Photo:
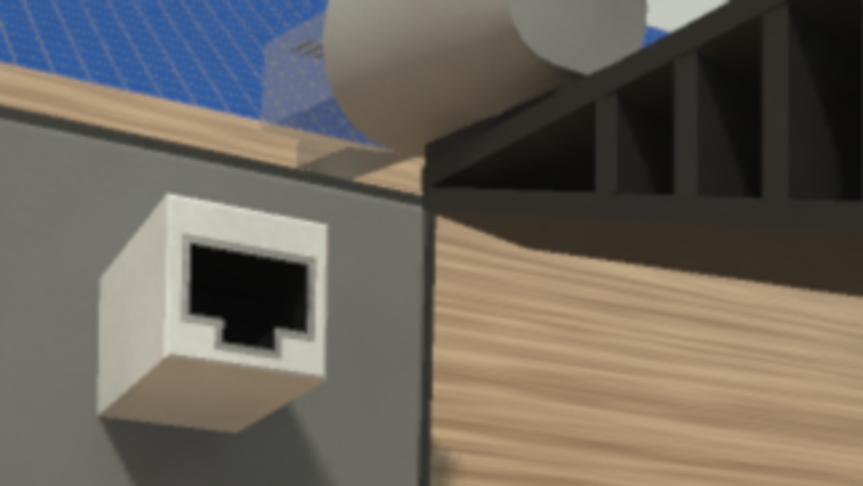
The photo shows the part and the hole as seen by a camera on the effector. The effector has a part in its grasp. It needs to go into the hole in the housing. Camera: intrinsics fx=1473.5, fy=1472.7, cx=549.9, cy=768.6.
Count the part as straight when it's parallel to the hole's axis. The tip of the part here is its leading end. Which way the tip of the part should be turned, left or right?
It should be turned to the right.

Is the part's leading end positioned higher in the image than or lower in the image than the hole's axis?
Higher

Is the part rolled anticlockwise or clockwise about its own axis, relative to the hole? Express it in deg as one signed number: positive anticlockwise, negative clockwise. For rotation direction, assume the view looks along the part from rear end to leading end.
1

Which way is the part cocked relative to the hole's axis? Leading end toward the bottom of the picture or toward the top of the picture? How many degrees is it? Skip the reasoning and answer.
Up, 7°

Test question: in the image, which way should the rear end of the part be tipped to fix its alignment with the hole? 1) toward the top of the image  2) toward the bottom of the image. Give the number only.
1

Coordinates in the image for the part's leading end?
(325, 105)

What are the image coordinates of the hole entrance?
(249, 288)

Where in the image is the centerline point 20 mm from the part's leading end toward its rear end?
(452, 49)

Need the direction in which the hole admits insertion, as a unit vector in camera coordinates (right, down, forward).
[-0.48, -0.03, 0.88]

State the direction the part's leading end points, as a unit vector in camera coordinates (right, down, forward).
[-0.58, -0.15, 0.80]

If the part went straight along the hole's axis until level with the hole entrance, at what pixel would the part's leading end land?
(247, 189)

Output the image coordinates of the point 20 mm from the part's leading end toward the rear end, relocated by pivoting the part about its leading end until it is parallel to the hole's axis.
(421, 3)
